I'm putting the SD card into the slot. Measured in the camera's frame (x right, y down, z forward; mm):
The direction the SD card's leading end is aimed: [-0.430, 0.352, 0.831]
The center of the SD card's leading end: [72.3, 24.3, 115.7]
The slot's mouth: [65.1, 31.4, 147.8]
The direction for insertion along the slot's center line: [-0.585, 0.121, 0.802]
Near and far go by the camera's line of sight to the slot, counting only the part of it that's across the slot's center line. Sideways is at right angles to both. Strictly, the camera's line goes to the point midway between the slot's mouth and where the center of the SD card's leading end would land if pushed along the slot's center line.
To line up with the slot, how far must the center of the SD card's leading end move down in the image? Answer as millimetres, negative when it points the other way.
1.4
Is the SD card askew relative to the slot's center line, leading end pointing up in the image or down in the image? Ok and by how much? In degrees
down, 12 deg
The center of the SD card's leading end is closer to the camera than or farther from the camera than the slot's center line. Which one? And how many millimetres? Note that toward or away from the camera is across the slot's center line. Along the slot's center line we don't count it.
closer, 13.5 mm
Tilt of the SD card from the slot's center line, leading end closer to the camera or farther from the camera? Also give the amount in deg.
farther, 10 deg
